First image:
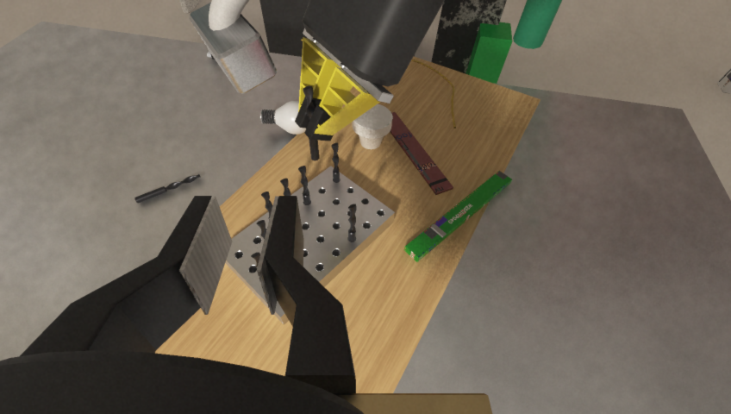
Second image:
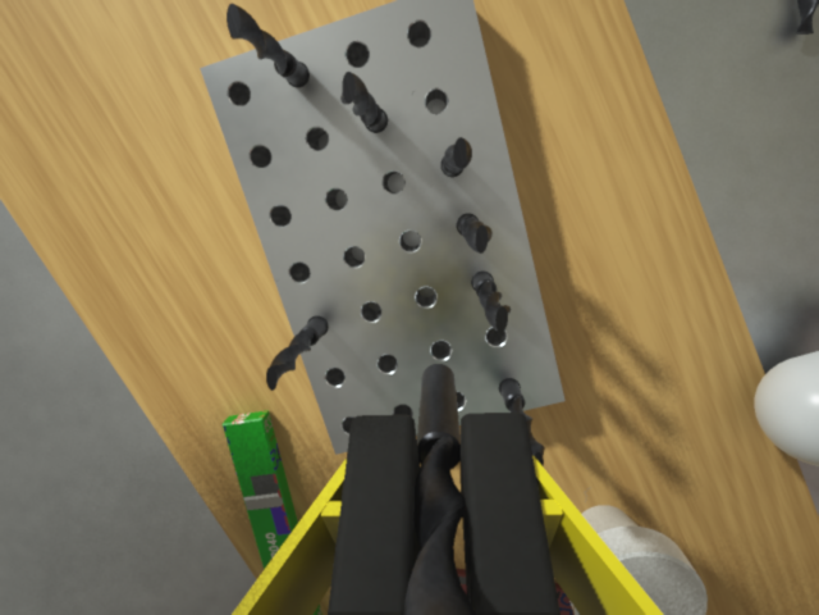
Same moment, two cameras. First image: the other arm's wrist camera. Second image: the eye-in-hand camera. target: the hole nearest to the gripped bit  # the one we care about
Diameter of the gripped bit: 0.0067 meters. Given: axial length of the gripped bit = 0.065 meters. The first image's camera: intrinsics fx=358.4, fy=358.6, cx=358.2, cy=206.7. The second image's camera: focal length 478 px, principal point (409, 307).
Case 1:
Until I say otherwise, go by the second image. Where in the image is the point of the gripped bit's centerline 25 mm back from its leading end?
(438, 439)
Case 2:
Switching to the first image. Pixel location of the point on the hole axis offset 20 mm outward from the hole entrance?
(320, 200)
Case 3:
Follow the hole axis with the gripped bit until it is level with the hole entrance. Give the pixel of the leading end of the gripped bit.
(320, 210)
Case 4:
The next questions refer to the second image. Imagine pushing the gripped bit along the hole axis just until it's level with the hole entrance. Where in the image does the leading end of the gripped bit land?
(437, 301)
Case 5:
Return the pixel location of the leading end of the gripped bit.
(438, 377)
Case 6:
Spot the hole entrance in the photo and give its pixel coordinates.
(426, 297)
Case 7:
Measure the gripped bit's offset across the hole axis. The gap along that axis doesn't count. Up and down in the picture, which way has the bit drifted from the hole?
Down
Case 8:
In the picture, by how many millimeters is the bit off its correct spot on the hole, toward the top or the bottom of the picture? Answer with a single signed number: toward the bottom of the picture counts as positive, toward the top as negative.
+1.4 mm
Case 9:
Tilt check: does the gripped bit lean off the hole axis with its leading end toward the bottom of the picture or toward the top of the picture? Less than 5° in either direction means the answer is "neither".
neither
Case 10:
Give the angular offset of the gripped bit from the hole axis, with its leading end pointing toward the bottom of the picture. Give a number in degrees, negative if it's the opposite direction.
0.0
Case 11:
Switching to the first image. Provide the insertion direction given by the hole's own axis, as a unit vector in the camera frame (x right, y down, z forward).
[-0.02, 0.60, 0.80]
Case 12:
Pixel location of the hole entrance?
(321, 213)
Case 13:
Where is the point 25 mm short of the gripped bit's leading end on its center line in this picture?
(312, 134)
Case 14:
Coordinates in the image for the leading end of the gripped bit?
(315, 158)
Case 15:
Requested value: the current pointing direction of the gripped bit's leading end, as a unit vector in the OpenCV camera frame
[-0.02, 0.60, 0.80]
